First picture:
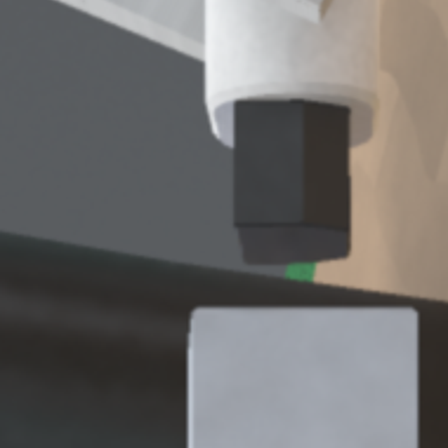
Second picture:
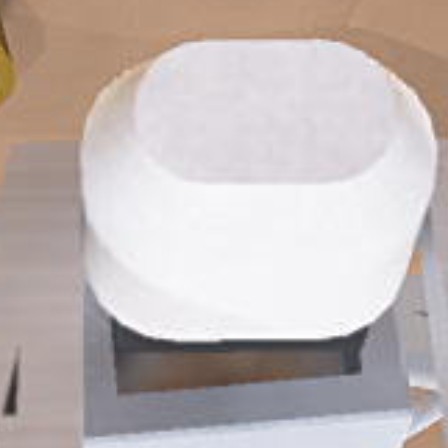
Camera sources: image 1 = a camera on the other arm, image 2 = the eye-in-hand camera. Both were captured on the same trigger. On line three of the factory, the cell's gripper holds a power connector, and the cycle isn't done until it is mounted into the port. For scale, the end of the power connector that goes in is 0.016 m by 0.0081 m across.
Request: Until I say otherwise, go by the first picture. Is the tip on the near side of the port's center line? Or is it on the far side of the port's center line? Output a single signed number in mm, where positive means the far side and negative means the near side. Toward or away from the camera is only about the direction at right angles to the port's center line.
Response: 0.0

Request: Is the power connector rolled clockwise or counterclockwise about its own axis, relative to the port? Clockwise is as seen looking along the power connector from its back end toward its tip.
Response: Clockwise

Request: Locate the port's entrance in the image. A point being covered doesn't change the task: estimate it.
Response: [294, 330]

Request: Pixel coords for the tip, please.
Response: [294, 246]

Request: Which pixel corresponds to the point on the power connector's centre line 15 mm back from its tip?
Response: [294, 39]

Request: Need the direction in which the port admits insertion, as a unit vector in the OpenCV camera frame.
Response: [0.00, 1.00, 0.01]

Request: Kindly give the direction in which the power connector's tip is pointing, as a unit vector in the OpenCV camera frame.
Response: [0.00, 1.00, 0.01]

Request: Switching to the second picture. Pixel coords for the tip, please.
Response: [238, 294]

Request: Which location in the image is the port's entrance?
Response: [233, 322]

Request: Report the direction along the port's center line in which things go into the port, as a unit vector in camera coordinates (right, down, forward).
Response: [-0.03, 0.38, 0.92]

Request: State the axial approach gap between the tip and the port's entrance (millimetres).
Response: 6.1 mm

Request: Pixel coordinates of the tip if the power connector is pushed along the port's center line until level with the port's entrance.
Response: [233, 323]

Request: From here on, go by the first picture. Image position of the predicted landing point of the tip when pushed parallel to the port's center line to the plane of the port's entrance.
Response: [294, 330]
